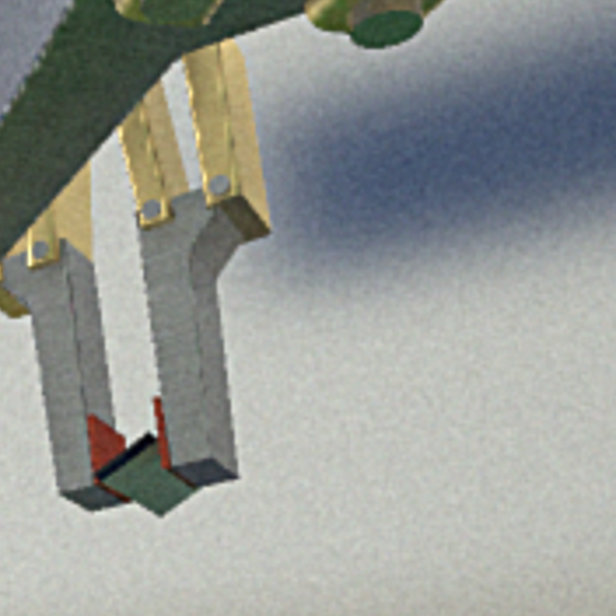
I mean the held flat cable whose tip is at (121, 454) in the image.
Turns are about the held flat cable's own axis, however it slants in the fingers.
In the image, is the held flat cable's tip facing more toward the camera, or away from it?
toward
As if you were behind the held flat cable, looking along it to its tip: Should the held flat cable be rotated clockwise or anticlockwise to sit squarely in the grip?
anticlockwise
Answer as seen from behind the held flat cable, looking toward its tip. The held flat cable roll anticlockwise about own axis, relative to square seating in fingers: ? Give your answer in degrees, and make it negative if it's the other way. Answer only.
-25
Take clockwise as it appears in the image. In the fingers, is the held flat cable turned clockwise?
no
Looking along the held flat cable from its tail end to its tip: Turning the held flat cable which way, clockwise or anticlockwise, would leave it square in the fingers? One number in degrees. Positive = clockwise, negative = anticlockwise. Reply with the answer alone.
-25
